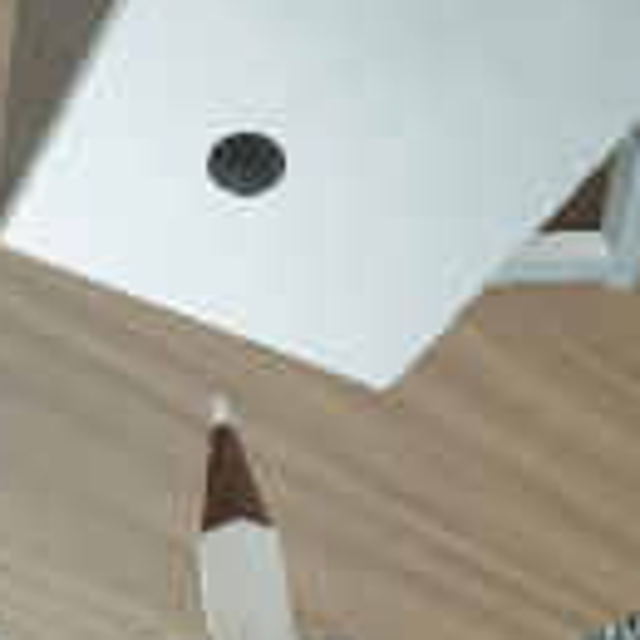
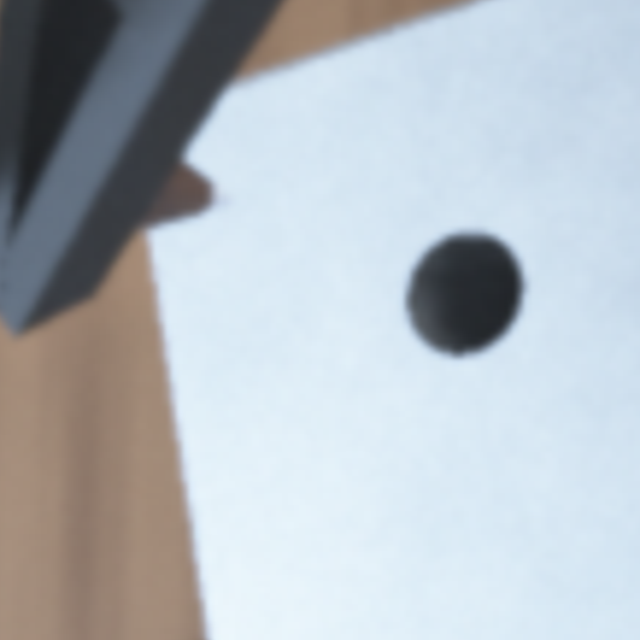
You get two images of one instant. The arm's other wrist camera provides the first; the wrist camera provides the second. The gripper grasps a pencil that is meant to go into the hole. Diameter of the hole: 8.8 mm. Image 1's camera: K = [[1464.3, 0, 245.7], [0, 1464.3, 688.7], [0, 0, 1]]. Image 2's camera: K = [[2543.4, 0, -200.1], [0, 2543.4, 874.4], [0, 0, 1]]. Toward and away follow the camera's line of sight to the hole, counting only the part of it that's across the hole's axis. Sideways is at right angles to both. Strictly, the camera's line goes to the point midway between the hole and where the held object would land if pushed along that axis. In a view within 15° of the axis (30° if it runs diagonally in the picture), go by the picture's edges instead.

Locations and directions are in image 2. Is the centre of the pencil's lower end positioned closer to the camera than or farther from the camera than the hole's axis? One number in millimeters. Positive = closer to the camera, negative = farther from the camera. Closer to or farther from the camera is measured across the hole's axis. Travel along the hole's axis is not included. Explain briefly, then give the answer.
Image 2: leading end at (226, 200), hole at (464, 294)
Image 1: leading end at (218, 395), hole at (246, 164)
Let g be the gap along the axis, d the offset away from image 2's camera, and s the offset downward in image 2
s ≈ -1.2 mm
In image 2 it looks 15.5 mm out along the axis: 0.4 g + 0.92 d + 0.01 s = 15.5
In image 1 it looks 21.4 mm out along the axis: 0.65 g + 0.38 d + 0.66 s = 21.4
Solving: g = 32.6 mm, d = 2.7 mm
=> -2.7

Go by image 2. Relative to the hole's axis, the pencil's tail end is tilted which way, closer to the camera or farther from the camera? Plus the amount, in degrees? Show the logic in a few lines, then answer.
If it were straight, the pencil would be seen about 29° from end-on
It's seen about 24° from end-on
Its tail end leans 29 - 24 = 5° closer to the camera, so its leading end points farther from the camera
=> 5° closer

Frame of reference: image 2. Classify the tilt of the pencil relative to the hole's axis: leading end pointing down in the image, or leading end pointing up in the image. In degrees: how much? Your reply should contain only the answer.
3° up

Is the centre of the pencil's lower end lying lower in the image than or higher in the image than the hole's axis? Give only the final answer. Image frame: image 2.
Higher
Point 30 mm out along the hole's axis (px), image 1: (248, 374)
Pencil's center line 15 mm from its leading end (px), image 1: (234, 518)
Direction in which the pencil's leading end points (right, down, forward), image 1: [-0.11, -0.86, 0.49]
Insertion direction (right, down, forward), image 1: [-0.01, -0.87, 0.50]
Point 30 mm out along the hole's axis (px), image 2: (276, 237)
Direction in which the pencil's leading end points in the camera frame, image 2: [0.54, -0.15, 0.83]
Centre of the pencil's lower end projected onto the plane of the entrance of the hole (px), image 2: (436, 266)
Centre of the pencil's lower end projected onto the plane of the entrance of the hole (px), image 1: (219, 167)
